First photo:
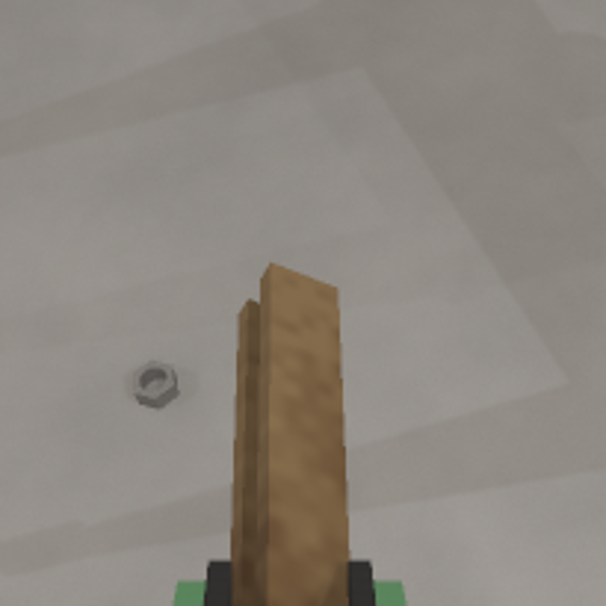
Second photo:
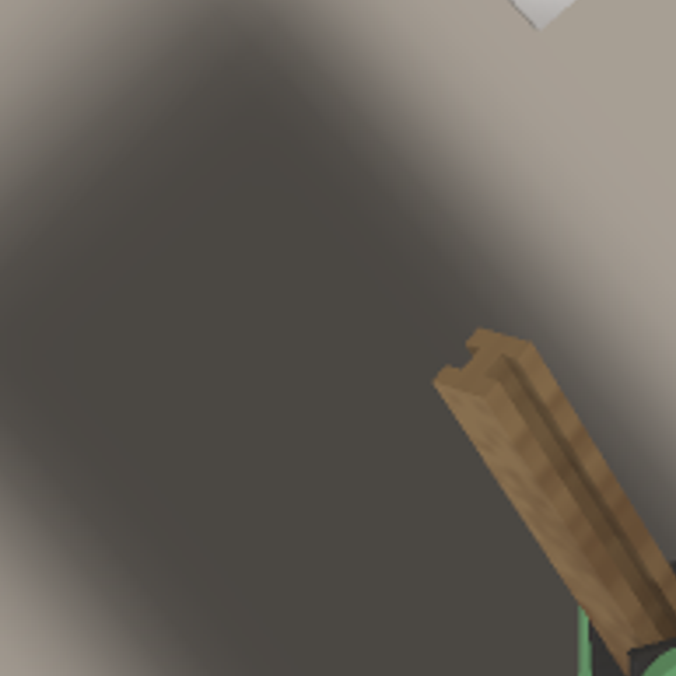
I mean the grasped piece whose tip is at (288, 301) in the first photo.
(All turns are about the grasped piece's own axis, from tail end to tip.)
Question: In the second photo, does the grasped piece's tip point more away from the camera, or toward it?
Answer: Toward

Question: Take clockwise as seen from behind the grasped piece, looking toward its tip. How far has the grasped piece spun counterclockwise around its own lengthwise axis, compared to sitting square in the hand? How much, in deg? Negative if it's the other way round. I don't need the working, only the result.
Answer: -26

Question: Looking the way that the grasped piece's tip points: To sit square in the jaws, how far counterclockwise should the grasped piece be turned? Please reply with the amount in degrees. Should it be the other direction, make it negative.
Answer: 26

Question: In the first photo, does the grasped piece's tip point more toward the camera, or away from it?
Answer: Away
